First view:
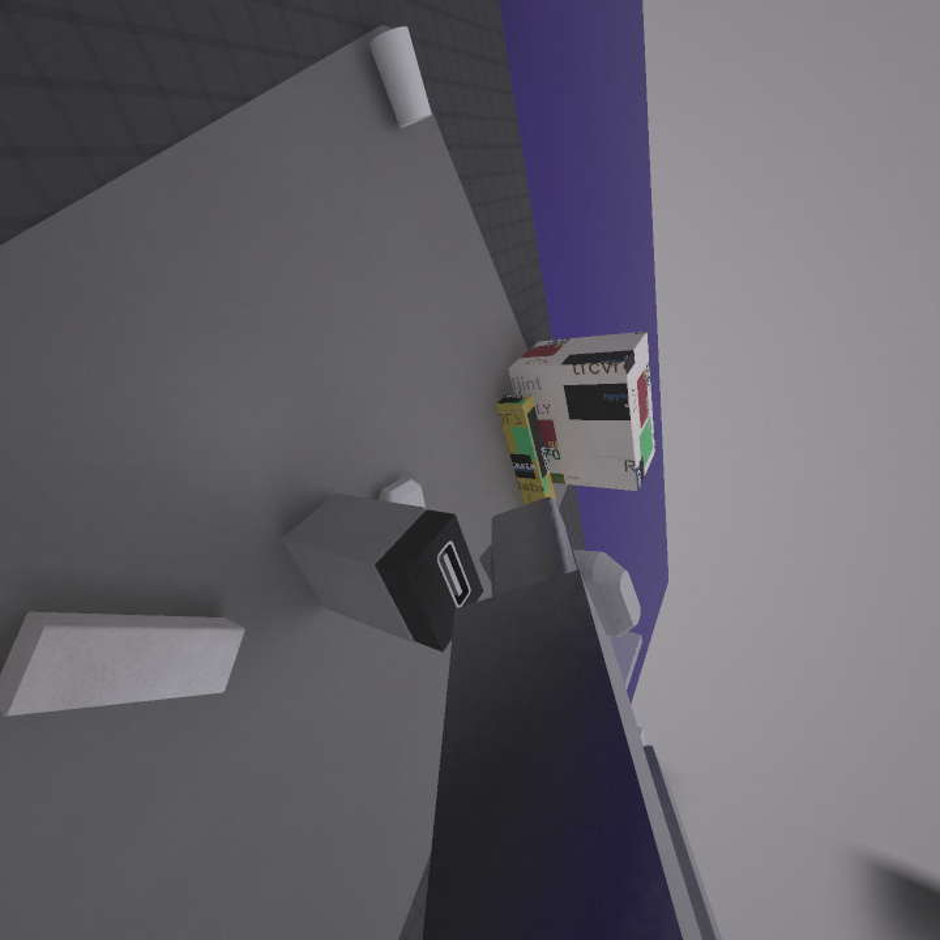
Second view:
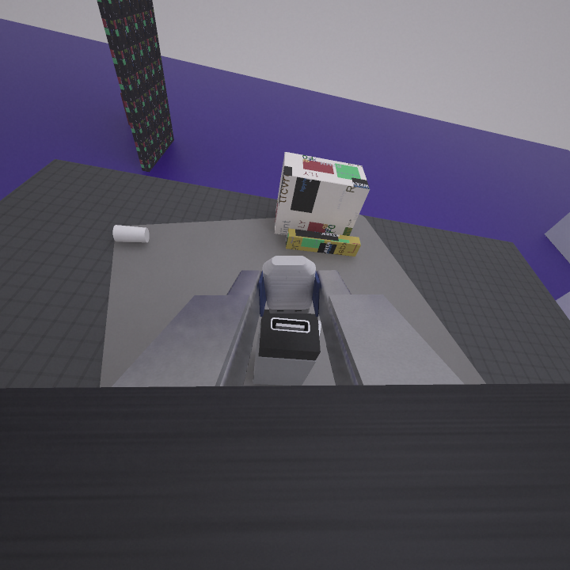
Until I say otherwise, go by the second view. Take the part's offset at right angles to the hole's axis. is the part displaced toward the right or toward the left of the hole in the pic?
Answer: toward the left

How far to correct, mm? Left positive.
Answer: -4 mm

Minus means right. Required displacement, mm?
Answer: -4 mm

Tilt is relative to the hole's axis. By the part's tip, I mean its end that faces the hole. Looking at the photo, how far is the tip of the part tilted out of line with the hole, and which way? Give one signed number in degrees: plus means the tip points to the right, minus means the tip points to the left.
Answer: 9°

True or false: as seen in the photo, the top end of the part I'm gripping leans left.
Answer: True

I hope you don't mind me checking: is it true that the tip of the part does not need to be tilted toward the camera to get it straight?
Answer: No

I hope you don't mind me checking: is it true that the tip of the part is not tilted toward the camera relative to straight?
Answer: Yes

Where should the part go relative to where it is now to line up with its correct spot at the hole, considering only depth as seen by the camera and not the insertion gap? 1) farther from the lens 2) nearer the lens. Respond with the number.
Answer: 1

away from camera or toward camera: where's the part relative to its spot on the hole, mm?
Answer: toward camera, 1 mm

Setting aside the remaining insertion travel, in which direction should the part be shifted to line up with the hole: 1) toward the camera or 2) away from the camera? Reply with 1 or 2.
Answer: 2
